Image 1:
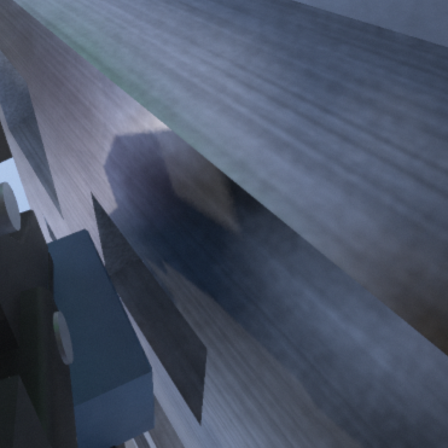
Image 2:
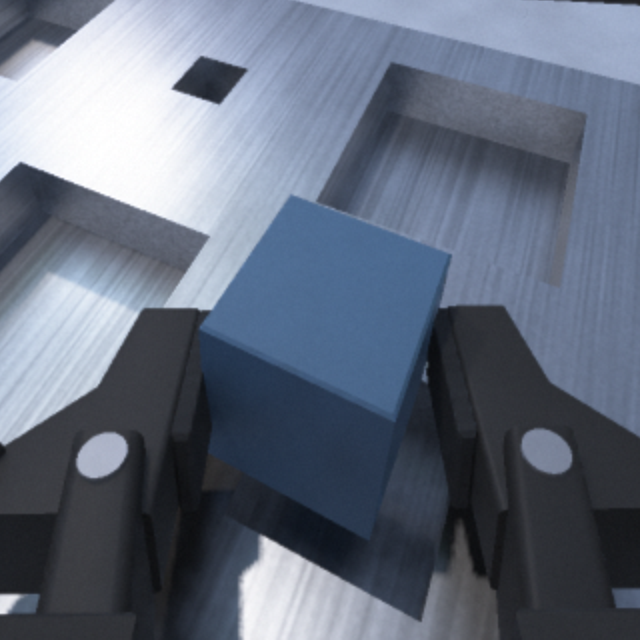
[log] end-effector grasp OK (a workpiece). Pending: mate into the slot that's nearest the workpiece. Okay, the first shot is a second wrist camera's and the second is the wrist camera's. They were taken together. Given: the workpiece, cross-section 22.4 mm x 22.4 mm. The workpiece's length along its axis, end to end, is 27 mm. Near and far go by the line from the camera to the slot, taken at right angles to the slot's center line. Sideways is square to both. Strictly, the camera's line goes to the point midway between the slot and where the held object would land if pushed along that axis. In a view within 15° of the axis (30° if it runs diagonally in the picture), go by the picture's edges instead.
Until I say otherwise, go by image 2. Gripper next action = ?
Swing the workpiece's back end 3 deg left and 6 deg toward the camera, pivoting on its leading end. Shift the workpiece 4.9 mm right and 3.6 mm toward the camera. Then slide it straight in.
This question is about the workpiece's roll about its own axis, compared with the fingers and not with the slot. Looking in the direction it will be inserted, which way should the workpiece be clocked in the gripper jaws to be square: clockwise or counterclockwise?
Counterclockwise
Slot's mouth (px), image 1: (142, 302)
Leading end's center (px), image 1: (120, 322)
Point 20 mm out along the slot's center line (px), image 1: (26, 374)
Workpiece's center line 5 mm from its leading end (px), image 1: (92, 335)
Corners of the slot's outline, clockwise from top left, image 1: (90, 191), (207, 348), (200, 426), (107, 277)
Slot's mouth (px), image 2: (356, 454)
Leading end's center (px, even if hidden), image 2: (321, 413)
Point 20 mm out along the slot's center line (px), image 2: (360, 388)
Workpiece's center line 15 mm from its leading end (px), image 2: (328, 348)
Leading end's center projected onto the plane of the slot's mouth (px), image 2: (321, 424)
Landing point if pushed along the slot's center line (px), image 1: (138, 311)
